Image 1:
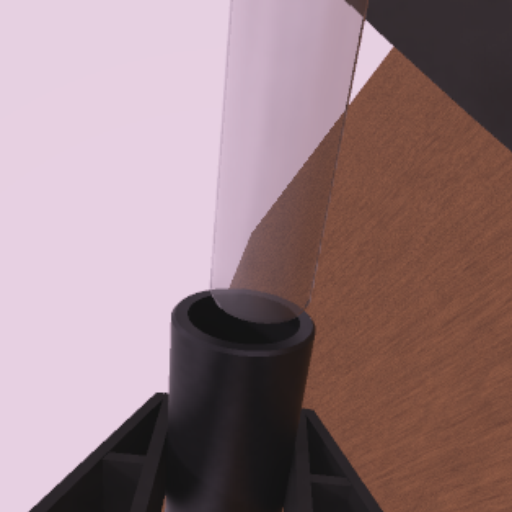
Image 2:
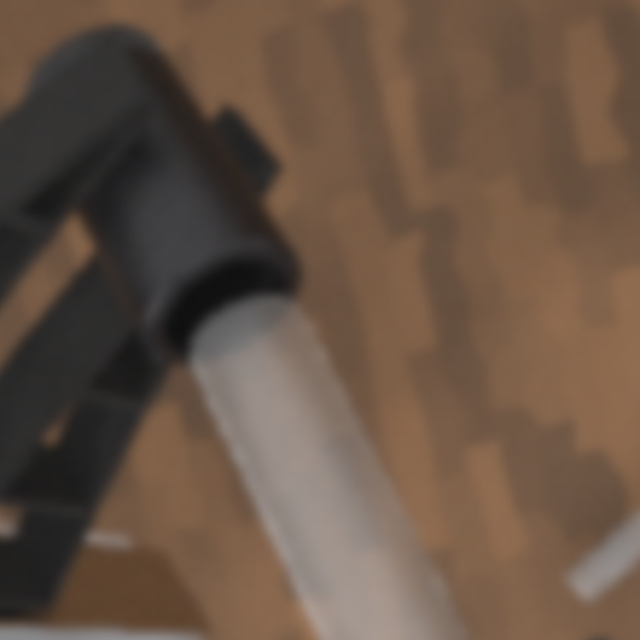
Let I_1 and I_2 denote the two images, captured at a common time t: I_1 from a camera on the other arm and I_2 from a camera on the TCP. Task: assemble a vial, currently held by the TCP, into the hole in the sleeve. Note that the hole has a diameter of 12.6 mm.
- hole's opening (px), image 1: (244, 317)
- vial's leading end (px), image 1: (259, 299)
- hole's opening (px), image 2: (226, 307)
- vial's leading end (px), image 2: (244, 331)
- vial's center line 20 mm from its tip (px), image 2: (330, 507)
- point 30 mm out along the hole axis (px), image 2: (379, 561)
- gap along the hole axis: 0.002 m
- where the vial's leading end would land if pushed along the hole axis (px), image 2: (233, 313)
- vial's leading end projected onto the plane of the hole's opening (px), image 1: (257, 320)
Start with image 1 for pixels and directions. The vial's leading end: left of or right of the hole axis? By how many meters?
0.001 m right
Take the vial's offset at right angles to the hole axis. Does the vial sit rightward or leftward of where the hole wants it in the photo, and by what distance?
Rightward, 1 mm
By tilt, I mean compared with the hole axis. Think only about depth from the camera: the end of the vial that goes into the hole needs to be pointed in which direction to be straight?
Toward the camera
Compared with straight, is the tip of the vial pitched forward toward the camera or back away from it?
The tip is pitched back away from the camera.
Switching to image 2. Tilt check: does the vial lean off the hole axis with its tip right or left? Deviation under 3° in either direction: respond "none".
right
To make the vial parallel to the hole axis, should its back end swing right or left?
right
